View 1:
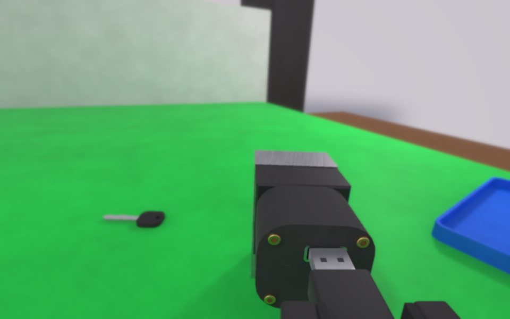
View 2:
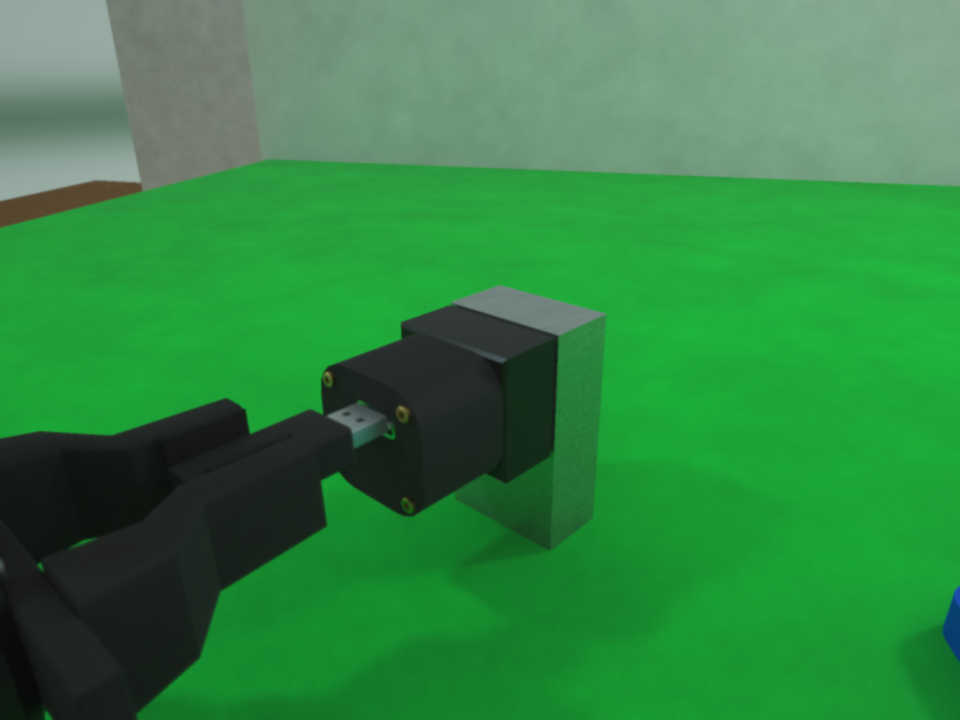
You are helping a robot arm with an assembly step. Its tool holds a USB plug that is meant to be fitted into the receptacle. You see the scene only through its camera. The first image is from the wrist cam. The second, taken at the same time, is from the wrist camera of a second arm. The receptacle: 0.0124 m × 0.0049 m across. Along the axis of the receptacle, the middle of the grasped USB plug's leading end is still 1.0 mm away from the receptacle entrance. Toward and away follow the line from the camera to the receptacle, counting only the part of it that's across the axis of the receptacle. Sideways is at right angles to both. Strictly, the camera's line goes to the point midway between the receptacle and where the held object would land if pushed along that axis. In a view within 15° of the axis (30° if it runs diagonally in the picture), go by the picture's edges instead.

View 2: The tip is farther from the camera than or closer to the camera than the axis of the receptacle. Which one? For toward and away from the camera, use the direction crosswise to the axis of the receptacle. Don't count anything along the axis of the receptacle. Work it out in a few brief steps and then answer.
View 2: tip at (372, 417), receptacle at (375, 419)
View 1: tip at (326, 253), receptacle at (325, 254)
Let g be the gap along the axis, d the offset away from view 2's camera, and s the offset downward in view 2
s ≈ -0.9 mm
In view 2 it looks 0.5 mm out along the axis: 0.84 g + 0.54 d = 0.5
In view 1 it looks 0.5 mm across the axis (right is positive): -0.99 d + 0.17 s = 0.5
Solving: g = 1.0 mm, d = -0.7 mm
=> Closer

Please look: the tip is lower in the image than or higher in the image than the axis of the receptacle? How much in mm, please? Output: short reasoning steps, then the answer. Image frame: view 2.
Tip at (372, 417), receptacle at (375, 419)
Gap along the axis ≈ 1.0 mm
Pushed straight in, it lands at (375, 415)
Its miss has a component of 3.8 px up in the image
Scale that way ≈ 3.99 px/mm
Offset = 3.8 / 3.99 = 1.0 mm
=> 1.0 mm higher

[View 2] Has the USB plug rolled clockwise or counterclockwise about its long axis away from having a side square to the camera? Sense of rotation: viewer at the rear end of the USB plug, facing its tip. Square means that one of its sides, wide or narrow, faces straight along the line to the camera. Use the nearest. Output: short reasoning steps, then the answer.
Across its tip, its midline runs from (371, 408) to (373, 425)
Square to the camera, that would run from (368, 408) to (376, 425)
So it's rolled about 32° clockwise
=> Clockwise

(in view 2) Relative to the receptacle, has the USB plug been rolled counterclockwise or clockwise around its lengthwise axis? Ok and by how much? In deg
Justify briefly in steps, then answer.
Across its tip, its midline runs from (371, 408) to (373, 425)
Matched to the receptacle, that would run from (371, 409) to (373, 424)
So it's rolled about 2° counterclockwise
=> 2° counterclockwise

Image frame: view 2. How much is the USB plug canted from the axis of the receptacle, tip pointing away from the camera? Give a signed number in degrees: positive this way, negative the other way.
0
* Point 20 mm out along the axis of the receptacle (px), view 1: (344, 305)
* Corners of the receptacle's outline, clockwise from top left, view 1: (307, 247), (344, 248), (342, 260), (306, 259)
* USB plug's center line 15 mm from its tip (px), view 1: (340, 290)
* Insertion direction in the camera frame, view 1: [0.00, -0.34, 0.94]
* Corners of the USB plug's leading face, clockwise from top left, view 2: (356, 402), (387, 415), (389, 432), (358, 418)
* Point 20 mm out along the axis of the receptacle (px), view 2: (308, 450)
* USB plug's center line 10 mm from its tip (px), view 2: (340, 432)
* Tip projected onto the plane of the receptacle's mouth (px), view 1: (325, 251)
